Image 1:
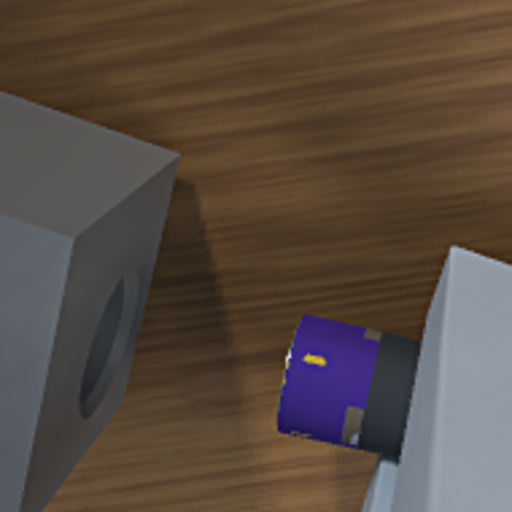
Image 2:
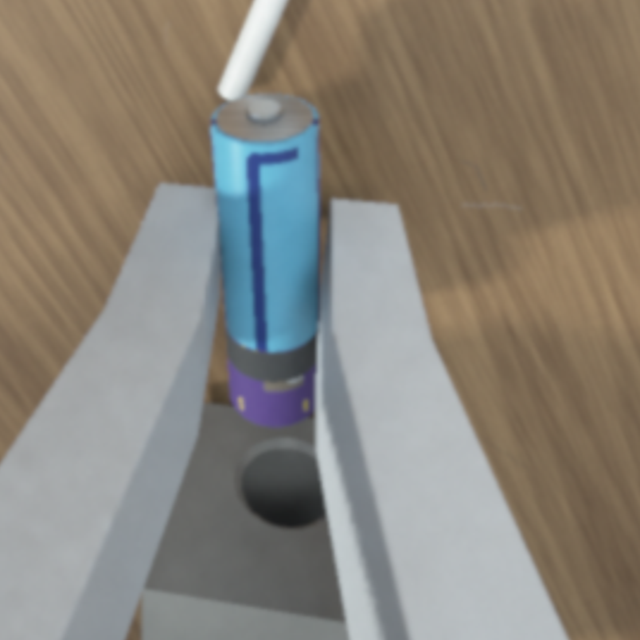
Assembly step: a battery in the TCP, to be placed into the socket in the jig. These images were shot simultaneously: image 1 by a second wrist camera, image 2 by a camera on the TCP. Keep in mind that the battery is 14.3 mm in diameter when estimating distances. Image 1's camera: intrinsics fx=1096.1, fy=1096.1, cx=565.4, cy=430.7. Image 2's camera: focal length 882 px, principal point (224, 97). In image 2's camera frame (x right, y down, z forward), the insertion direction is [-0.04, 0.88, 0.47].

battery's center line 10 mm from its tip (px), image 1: (373, 391)
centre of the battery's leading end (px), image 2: (275, 393)
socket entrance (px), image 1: (110, 344)
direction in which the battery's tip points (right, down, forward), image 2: [0.06, 0.89, 0.46]
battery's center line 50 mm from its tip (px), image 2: (264, 116)
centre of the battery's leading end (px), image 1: (289, 372)
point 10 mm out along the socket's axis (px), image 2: (292, 440)

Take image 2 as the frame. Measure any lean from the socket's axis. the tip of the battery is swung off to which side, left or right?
right

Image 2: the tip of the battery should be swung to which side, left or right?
left
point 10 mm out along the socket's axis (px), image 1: (196, 371)

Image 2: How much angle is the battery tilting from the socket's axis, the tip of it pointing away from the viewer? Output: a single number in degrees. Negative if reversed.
0
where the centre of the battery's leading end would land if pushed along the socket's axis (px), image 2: (267, 479)
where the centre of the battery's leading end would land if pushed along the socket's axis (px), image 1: (115, 317)
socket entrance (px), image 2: (288, 481)
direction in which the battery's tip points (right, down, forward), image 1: [-0.96, -0.22, -0.16]

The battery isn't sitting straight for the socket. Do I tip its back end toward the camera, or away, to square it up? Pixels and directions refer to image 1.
Away

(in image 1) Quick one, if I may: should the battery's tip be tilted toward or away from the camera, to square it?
Toward
